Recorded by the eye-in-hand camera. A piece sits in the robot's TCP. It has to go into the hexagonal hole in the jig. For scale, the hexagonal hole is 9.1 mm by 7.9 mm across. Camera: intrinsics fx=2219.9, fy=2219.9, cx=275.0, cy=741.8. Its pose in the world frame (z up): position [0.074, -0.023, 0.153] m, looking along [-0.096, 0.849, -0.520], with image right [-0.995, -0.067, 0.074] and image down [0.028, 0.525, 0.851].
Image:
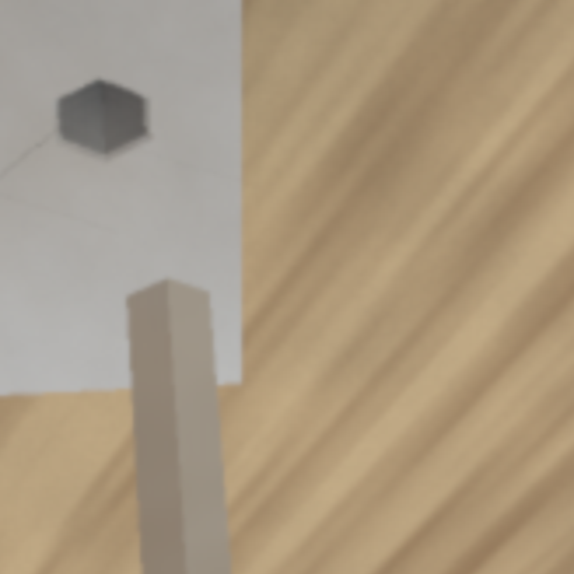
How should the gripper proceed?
Swing the piece's back end 2 degrees toward the viewer, pivoting on its leading end. Shift the piece 4.9 mm to the left and 1.5 mm away from the viewer. Then push it straight in.

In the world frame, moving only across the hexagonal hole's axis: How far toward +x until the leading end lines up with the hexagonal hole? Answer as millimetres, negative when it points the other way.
+4.8

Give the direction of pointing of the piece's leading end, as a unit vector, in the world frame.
[0.00, -0.04, -1.00]

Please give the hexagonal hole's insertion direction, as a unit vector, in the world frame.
[0.00, 0.00, -1.00]

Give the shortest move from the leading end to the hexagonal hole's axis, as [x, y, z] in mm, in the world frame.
[4.8, 1.7, 0.0]

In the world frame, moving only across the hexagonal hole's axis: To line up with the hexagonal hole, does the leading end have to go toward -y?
No
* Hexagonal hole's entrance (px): (102, 120)
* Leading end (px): (168, 309)
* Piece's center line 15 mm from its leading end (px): (178, 452)
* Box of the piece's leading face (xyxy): [126, 279, 210, 339]

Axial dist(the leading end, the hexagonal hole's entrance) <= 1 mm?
No
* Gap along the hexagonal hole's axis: 24.6 mm
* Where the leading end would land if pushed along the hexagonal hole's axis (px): (155, 106)
